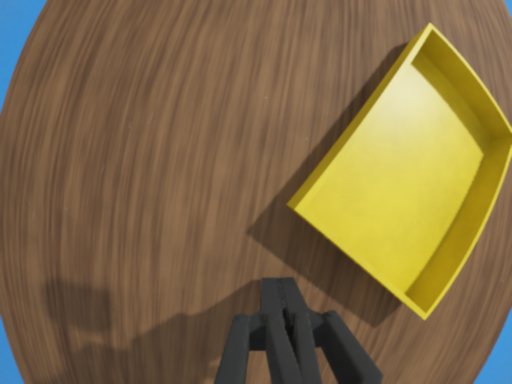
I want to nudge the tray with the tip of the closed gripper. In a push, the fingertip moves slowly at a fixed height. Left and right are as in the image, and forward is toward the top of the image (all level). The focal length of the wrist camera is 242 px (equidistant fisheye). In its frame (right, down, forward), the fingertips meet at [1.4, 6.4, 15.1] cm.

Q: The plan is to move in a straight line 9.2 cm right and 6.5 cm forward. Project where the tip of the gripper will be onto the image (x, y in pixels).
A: [404, 189]

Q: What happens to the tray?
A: It slides along with almost no turn.

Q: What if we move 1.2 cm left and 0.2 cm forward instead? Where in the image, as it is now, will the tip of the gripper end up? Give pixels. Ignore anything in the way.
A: [259, 285]

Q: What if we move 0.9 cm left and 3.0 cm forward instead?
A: [263, 245]

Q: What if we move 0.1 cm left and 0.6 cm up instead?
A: [276, 291]

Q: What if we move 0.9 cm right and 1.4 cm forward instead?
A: [291, 268]
